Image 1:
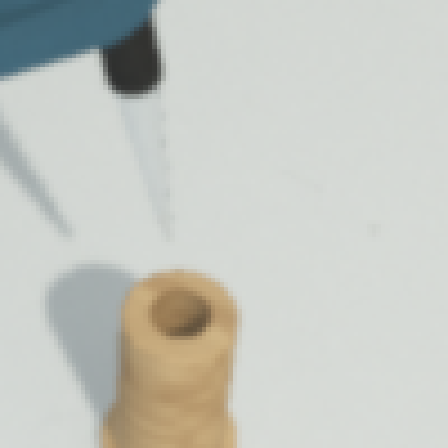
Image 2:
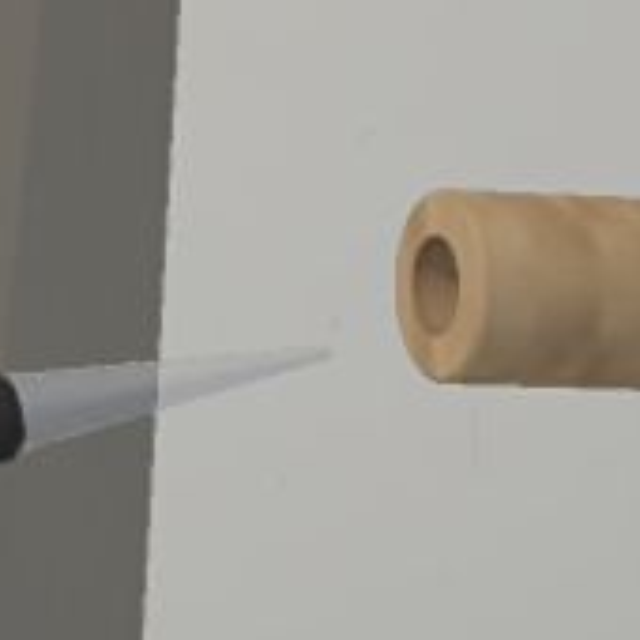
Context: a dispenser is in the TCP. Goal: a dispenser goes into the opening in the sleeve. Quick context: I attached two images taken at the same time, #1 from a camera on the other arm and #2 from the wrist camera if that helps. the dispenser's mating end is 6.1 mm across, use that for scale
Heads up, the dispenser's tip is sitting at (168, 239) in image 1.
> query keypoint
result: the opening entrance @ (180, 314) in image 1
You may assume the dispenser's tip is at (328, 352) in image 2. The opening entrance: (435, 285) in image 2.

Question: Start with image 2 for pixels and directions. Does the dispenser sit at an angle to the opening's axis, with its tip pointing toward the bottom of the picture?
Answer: No

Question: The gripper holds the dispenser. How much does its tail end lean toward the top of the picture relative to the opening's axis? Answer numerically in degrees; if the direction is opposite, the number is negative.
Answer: -12

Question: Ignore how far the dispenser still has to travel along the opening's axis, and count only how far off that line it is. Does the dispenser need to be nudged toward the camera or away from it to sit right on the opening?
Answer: Toward it

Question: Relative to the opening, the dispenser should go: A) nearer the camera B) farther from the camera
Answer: A

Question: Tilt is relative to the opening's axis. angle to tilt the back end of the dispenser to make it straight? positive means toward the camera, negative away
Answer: -3°

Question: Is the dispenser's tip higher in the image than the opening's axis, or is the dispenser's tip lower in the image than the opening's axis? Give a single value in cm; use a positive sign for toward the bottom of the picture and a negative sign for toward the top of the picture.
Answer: +0.58
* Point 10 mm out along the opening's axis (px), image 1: (184, 267)
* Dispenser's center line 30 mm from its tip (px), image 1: (133, 69)
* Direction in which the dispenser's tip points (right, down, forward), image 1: [0.13, 0.70, 0.70]
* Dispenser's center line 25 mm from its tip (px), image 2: (47, 406)
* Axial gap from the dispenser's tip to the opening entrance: 0.74 cm
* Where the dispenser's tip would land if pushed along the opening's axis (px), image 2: (412, 355)
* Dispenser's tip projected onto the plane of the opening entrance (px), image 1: (166, 273)

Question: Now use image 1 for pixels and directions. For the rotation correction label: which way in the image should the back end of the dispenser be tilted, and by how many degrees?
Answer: Right, 11°

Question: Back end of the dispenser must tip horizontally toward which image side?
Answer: Right

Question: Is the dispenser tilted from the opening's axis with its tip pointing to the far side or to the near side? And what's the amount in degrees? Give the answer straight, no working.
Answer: Near side, 4 deg
